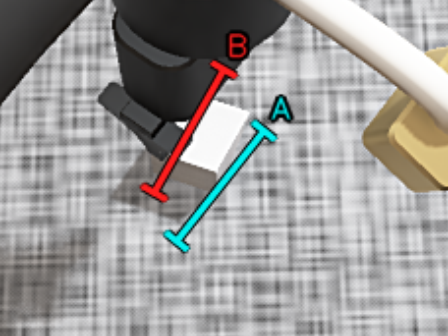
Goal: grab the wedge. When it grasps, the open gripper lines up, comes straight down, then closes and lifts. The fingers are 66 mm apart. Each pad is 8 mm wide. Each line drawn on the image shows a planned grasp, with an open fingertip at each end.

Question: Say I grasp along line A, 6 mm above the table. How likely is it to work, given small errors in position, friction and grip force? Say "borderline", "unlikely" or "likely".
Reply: unlikely
